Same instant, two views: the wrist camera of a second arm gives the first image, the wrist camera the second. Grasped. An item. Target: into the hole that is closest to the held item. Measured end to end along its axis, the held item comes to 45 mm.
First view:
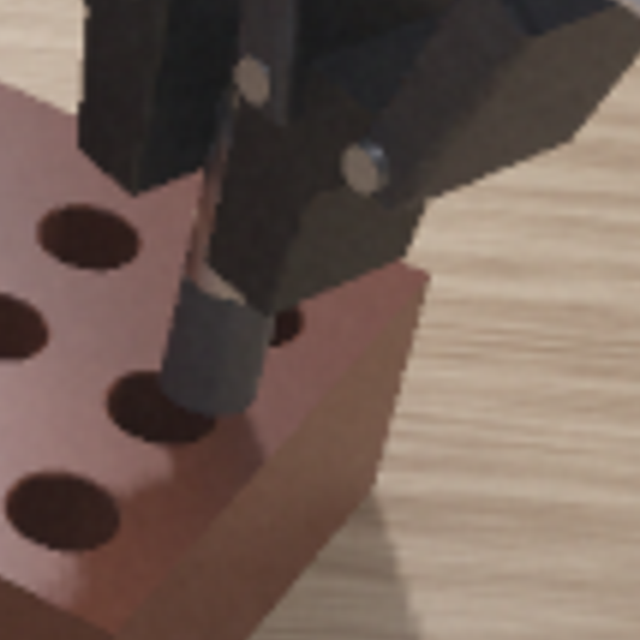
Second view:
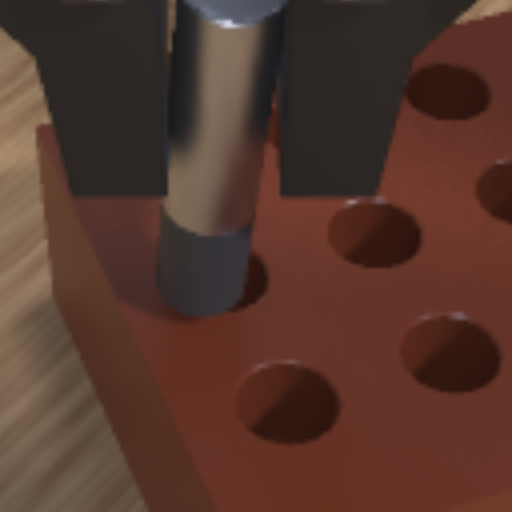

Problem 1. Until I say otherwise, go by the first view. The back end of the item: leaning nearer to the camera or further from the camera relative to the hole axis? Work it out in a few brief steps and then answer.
If it were straight, the item would be seen about 51° from end-on
It's seen about 57° from end-on
Its back end leans 57 - 51 = 6° further from the camera, so its bottom points nearer to the camera
=> further
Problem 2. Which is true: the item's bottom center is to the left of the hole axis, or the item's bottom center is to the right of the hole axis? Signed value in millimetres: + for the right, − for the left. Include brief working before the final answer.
Bottom at [206, 389], hole at [160, 407]
Gap along the axis ≈ 2.6 mm
Pushed straight in, it lands at [202, 408]
Its miss has a component of 41.0 px to the right
Scale that way ≈ 9.46 px/mm
Offset = 41.0 / 9.46 = 4.3 mm
=> +4.3
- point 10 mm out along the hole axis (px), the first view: [175, 335]
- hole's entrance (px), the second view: [219, 275]
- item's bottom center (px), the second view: [200, 283]
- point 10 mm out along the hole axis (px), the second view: [221, 215]
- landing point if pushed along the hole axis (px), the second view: [199, 298]
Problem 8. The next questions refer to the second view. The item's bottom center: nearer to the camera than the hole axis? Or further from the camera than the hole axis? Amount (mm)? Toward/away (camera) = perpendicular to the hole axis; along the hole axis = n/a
3.9 mm nearer
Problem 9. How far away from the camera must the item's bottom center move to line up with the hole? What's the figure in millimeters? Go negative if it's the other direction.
+3.9
